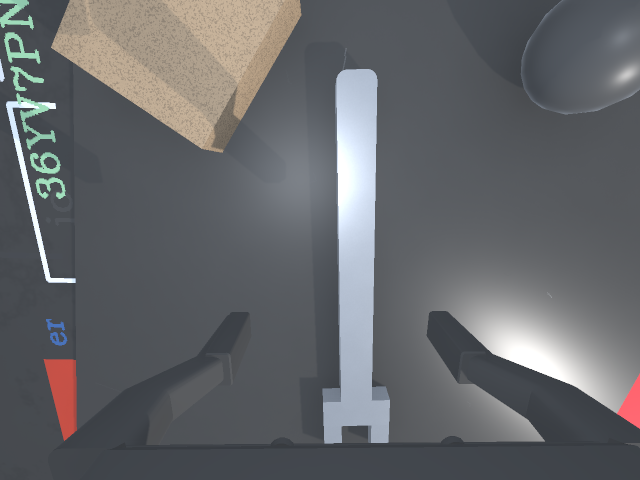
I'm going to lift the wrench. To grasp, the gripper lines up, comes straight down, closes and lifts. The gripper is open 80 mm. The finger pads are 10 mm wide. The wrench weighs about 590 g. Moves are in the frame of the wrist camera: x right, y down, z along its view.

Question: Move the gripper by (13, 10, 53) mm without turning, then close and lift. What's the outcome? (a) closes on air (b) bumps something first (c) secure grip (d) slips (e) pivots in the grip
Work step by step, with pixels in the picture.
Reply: Open fingertips: (292, 315) and (416, 314)
Their height above the table: 9 mm
Way in: clear.
The fingers overlap it by 4 mm from their tips.
Width at the pads: 20 mm
Once gripped, the pads press on it head-on.
Weight: about 590 g
Center of mass: (355, 309), 2 mm horizontally from the middle of where it's gripped
The pads can hold that.
Answer: c

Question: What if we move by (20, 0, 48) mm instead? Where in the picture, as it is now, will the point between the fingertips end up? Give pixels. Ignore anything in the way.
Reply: (365, 301)

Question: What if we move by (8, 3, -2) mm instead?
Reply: (356, 331)
